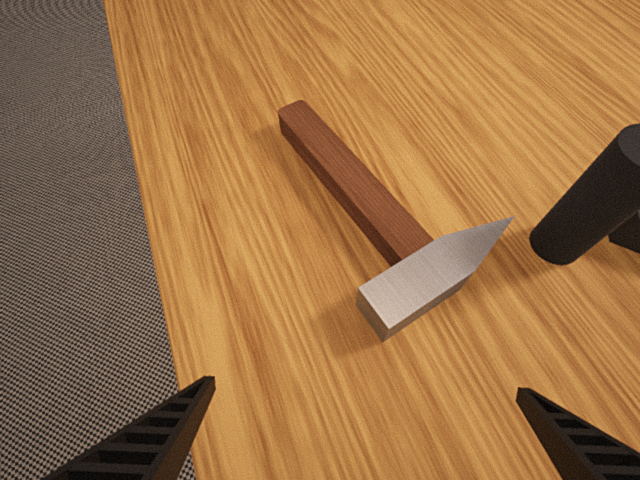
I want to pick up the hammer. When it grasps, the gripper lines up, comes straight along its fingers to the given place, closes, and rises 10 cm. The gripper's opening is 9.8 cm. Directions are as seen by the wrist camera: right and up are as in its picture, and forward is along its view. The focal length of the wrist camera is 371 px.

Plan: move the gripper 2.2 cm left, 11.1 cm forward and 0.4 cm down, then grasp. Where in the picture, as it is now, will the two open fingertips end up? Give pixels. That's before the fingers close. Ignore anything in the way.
[229, 321] and [385, 325]

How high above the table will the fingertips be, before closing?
0.9 cm

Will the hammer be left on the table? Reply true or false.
true

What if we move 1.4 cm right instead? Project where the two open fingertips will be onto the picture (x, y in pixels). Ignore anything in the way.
[256, 382] and [559, 394]

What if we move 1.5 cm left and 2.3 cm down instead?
[170, 452] and [470, 466]

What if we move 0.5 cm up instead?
[215, 366] and [516, 377]

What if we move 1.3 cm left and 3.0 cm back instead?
[128, 428] and [526, 446]
